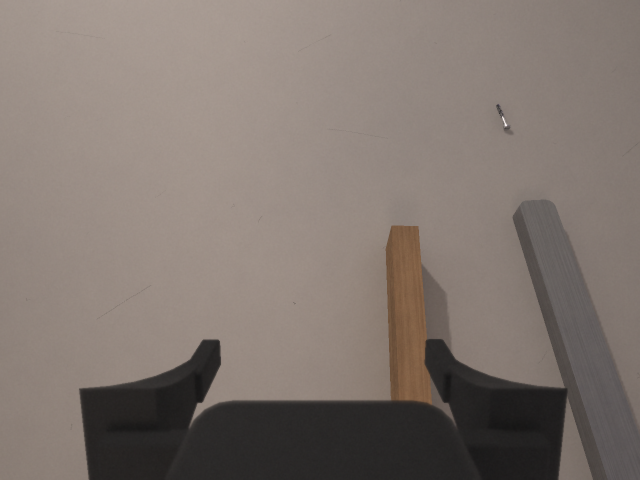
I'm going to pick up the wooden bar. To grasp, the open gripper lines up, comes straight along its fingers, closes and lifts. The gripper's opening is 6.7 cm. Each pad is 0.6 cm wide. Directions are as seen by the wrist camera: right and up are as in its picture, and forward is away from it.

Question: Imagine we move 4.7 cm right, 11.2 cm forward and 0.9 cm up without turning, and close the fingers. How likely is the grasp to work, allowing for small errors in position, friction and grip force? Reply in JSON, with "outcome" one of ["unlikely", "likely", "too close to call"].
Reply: {"outcome": "too close to call"}

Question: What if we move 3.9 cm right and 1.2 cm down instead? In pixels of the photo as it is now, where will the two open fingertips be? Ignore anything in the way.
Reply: [338, 389] and [542, 389]

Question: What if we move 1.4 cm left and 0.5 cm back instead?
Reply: [174, 356] and [384, 355]

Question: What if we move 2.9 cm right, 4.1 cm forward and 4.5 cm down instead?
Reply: [310, 434] and [471, 434]

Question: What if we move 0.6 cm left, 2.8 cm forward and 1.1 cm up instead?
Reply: [220, 307] and [393, 307]
